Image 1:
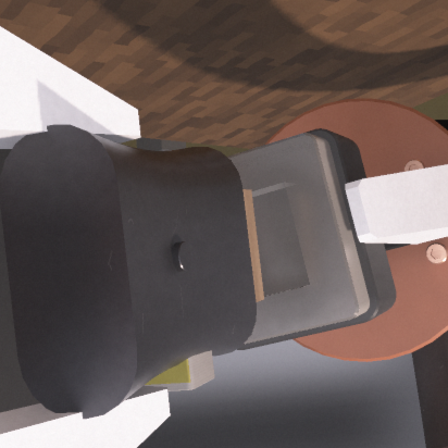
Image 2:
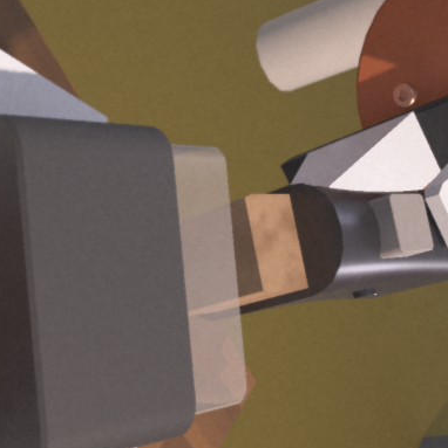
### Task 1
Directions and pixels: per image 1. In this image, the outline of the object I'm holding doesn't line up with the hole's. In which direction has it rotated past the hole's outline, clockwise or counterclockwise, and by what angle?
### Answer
Clockwise, 8°.
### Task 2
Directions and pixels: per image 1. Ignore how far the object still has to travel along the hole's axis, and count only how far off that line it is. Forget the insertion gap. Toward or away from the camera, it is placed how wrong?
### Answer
Too far away from the camera
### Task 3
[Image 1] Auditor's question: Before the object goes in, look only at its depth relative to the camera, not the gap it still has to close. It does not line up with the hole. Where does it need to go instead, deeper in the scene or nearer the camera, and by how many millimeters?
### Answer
Nearer the camera, 2.1 mm
